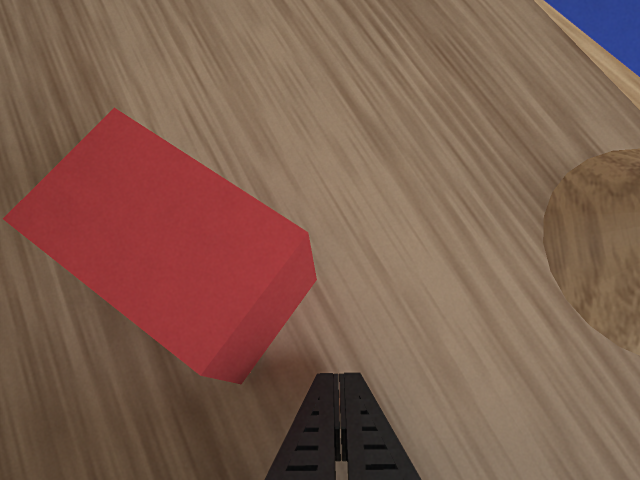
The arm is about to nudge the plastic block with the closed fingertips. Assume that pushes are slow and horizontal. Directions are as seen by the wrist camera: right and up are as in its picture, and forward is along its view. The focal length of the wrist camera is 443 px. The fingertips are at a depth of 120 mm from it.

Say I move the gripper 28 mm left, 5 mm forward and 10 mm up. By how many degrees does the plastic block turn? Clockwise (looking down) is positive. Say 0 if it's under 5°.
9
